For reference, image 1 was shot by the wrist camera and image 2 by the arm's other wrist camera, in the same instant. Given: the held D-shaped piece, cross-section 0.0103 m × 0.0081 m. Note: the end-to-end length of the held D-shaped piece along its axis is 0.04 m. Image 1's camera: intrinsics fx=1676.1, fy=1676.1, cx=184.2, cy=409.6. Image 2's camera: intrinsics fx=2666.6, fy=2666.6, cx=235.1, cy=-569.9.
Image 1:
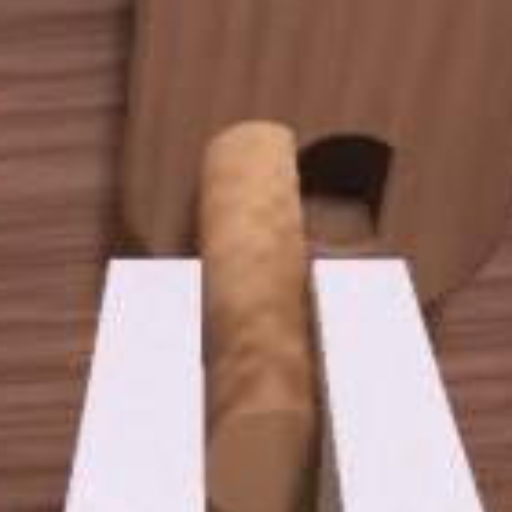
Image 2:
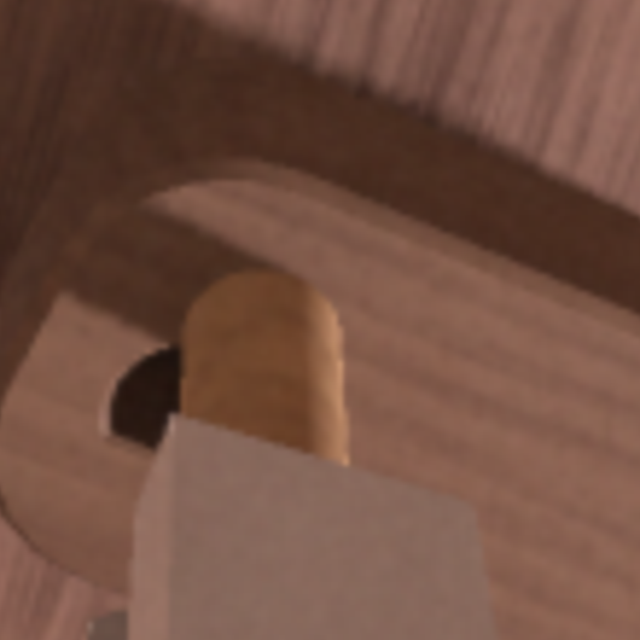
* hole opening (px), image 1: (345, 195)
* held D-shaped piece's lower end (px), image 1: (256, 175)
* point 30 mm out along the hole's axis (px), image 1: (376, 402)
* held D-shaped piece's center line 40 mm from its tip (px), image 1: (276, 467)
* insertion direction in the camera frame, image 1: [0.00, -0.61, 0.80]
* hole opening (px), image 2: (192, 422)
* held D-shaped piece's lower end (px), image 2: (261, 337)
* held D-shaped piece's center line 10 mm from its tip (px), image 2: (263, 436)
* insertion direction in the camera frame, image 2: [0.00, -0.28, 0.96]
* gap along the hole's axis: 0.1 mm
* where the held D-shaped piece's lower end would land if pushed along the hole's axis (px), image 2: (261, 336)
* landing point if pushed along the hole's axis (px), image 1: (256, 174)
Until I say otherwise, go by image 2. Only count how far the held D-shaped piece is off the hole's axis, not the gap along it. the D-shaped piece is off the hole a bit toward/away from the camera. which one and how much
toward, 6.7 mm
